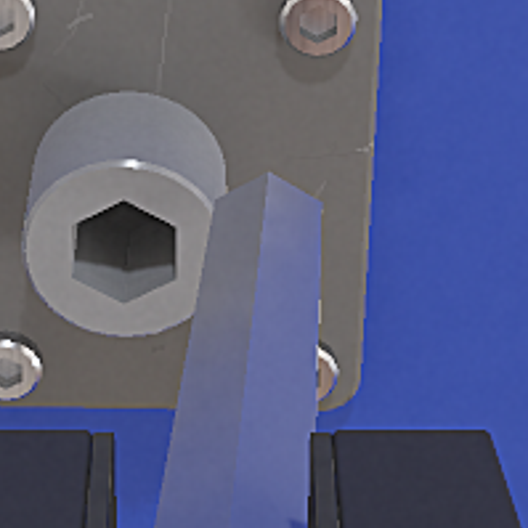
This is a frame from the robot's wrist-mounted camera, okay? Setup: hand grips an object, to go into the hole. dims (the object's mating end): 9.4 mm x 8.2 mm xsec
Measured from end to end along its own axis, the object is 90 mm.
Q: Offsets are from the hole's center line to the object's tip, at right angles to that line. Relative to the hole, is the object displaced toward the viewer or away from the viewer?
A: Toward the viewer

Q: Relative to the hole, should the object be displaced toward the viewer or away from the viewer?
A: Away from the viewer

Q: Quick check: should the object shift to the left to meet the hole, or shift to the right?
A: It should shift to the left.

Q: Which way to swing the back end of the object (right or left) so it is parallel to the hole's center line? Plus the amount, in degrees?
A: 4° right

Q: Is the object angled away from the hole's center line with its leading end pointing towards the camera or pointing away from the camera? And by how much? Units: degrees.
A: 11° away

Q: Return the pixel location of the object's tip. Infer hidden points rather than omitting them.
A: (268, 227)

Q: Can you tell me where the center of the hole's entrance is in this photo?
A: (123, 252)

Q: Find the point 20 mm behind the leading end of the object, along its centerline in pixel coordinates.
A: (257, 329)

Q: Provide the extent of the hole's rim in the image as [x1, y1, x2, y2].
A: [71, 203, 176, 301]

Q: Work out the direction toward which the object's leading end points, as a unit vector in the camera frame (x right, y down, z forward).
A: [0.06, -0.21, 0.98]

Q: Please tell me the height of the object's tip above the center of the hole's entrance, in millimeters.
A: 7.7

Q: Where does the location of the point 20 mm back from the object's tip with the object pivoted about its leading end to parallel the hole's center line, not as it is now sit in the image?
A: (275, 381)

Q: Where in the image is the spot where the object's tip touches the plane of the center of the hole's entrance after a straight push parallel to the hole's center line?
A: (265, 177)
